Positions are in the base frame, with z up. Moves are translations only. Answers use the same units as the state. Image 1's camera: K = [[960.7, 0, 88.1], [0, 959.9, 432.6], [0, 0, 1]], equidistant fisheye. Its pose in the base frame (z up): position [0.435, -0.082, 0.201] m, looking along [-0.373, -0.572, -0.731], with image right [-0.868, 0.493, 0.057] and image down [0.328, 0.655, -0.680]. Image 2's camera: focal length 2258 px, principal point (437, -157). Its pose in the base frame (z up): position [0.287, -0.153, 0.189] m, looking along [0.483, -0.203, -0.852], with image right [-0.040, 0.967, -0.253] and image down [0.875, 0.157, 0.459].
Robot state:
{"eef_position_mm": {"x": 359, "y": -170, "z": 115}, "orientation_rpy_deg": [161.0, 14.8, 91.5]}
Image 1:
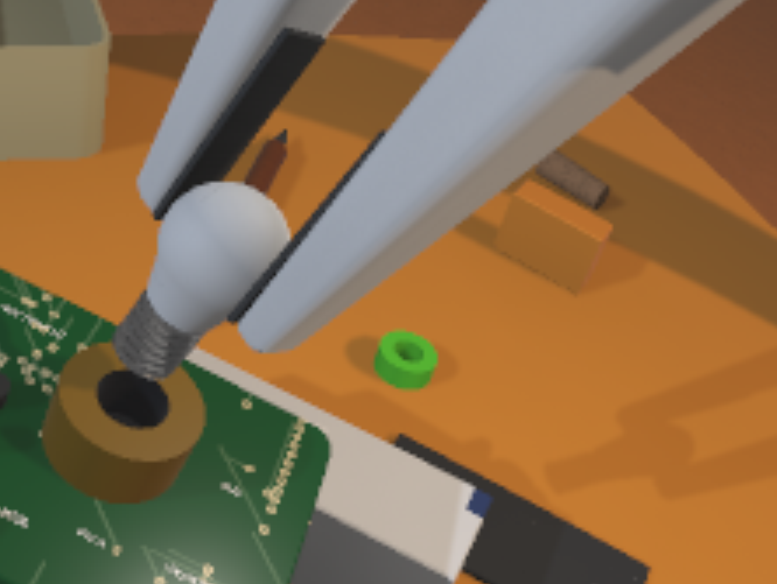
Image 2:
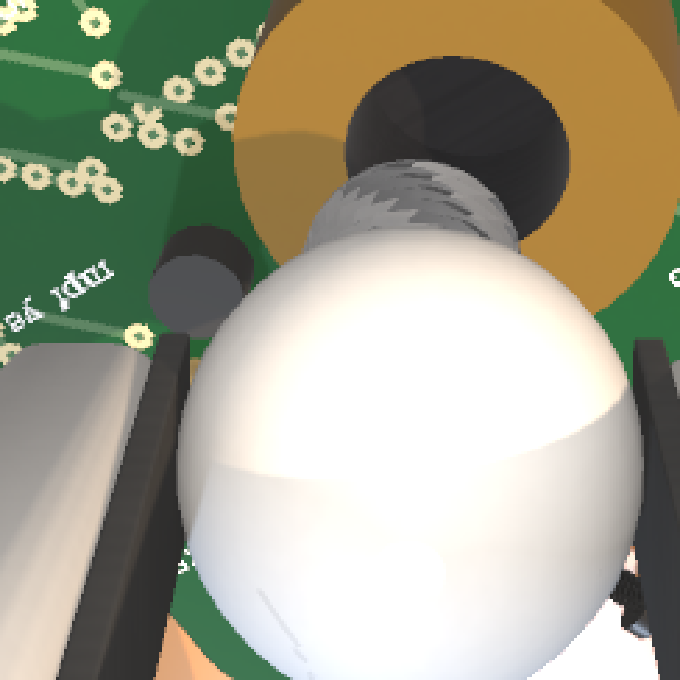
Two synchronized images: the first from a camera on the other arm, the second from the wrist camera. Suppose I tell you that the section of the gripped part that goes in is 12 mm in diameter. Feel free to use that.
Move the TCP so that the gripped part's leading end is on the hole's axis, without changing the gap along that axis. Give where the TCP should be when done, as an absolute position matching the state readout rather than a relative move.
{"x": 358, "y": -168, "z": 115}
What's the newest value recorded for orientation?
[161.0, 14.8, 91.5]
